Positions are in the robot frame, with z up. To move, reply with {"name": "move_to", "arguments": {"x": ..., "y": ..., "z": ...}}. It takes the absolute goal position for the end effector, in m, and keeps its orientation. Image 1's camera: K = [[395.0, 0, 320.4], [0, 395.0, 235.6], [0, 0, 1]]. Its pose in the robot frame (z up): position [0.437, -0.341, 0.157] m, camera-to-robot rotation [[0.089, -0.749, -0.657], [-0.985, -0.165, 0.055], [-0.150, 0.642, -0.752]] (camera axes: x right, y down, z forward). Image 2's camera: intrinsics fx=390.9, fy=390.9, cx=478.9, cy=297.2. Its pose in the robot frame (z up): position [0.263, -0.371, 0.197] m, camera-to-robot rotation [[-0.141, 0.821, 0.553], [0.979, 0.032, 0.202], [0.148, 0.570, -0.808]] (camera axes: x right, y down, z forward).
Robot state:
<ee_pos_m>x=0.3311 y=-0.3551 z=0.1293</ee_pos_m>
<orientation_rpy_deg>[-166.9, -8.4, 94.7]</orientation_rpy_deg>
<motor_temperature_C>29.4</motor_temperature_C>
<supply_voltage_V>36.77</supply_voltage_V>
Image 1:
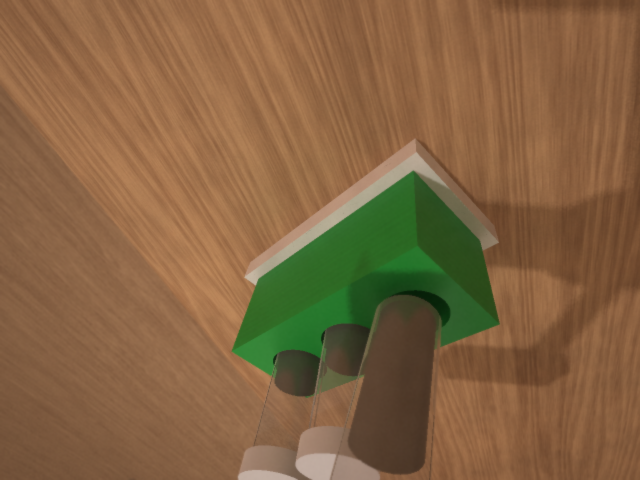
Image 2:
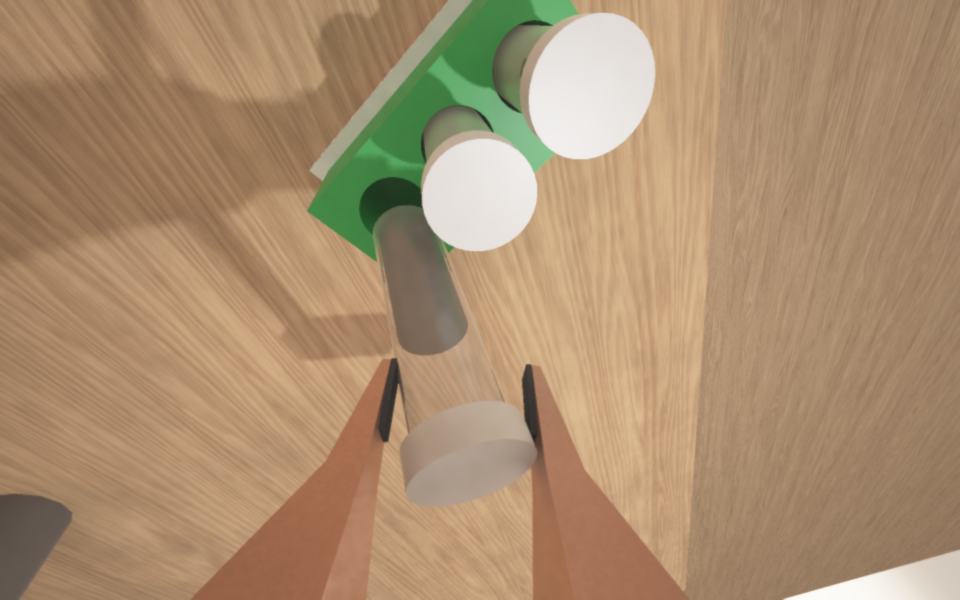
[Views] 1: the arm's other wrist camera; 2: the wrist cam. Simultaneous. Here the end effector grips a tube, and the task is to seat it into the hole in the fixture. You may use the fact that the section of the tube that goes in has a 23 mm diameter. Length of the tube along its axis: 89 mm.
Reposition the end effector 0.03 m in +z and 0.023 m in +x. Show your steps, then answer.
Now at x=0.3311 y=-0.3551 z=0.1293
Move by x=0.0230 y=0.0000 z=0.0300
x: 0.3311 + 0.0230 = 0.3541
y: -0.3551 + 0.0000 = -0.3551
z: 0.1293 + 0.0300 = 0.1593
=> {"name": "move_to", "arguments": {"x": 0.3541, "y": -0.3551, "z": 0.1593}}

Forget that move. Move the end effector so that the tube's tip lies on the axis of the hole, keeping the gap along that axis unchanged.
{"name": "move_to", "arguments": {"x": 0.3265, "y": -0.3589, "z": 0.1293}}

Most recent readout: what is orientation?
[-166.9, -8.4, 94.7]
